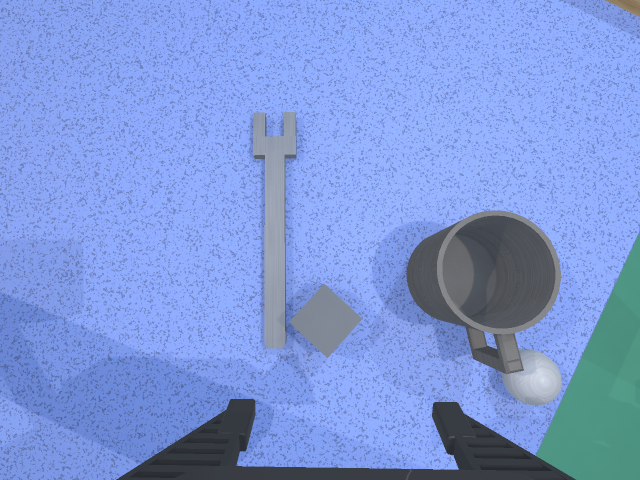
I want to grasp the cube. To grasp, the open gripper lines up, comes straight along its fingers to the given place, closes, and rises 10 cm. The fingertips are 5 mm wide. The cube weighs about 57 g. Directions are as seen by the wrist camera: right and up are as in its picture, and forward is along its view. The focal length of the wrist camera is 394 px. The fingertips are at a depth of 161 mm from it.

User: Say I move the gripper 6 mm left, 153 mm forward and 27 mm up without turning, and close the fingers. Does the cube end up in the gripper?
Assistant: No
